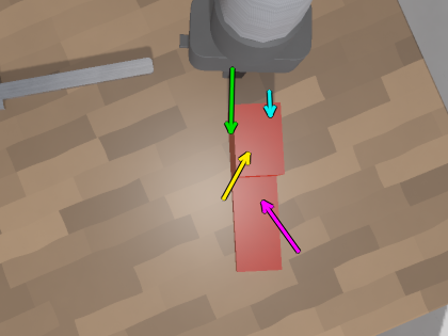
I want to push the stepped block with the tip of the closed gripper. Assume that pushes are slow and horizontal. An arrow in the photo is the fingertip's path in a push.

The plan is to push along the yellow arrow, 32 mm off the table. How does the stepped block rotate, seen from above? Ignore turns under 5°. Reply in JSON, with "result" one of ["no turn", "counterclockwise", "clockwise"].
{"result": "clockwise"}
